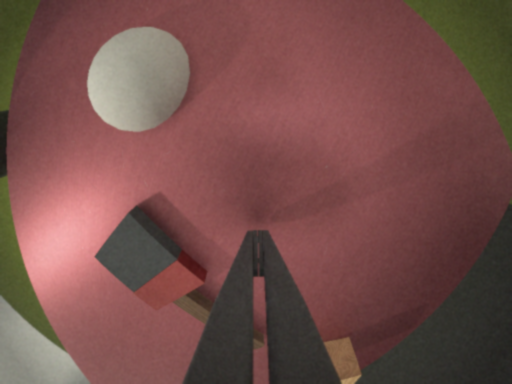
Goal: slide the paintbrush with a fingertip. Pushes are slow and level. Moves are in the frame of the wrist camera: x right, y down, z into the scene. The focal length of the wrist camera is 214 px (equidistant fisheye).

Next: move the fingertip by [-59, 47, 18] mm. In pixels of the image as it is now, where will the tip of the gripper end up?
[180, 285]

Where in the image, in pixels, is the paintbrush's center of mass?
[173, 288]

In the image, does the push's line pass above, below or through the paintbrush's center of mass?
Through it

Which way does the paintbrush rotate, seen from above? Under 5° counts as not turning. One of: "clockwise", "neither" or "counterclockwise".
neither
